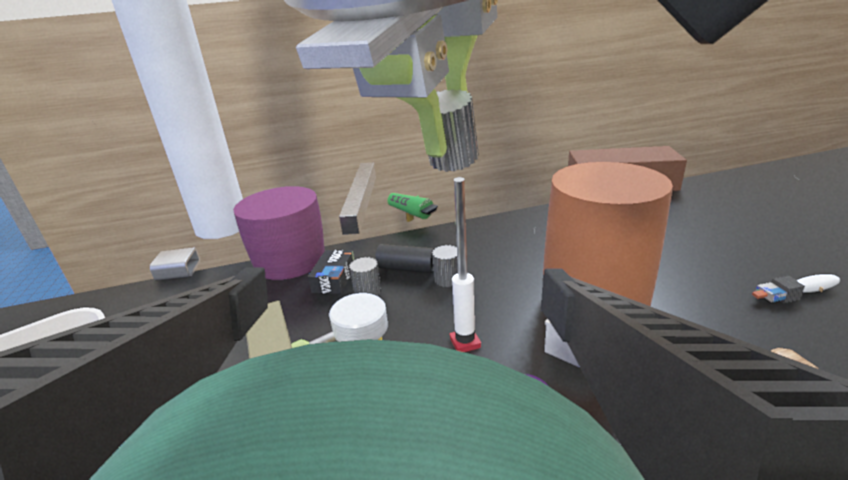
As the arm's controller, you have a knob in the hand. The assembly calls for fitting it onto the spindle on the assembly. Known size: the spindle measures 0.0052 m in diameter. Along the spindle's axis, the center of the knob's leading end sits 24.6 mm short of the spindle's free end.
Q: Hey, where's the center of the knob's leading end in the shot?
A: (453, 158)
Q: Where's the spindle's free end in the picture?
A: (459, 179)
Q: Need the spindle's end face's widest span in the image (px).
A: 11
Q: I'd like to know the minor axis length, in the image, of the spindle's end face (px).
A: 4
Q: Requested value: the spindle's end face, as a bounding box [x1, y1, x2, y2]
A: [453, 177, 464, 181]
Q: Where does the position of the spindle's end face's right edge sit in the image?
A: (464, 179)
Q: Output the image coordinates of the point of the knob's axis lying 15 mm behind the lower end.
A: (448, 123)
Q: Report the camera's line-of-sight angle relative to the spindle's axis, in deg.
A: 69
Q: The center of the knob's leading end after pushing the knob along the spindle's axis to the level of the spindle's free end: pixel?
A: (456, 215)
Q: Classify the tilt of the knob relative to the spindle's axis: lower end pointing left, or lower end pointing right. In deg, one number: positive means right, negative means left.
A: 6
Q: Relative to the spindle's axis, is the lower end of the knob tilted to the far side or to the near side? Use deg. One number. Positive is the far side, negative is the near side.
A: 12
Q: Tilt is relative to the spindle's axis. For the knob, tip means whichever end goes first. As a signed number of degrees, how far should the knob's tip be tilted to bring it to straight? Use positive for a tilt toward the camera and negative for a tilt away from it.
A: +12°
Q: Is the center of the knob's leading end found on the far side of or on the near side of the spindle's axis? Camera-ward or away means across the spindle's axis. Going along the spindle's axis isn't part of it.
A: near side
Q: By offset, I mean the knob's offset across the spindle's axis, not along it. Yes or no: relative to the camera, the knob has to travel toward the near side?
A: No
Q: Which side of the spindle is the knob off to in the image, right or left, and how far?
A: Left, 1.8 mm
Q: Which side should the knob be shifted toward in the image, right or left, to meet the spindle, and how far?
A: Right, 1.8 mm
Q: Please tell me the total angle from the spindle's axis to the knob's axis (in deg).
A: 13
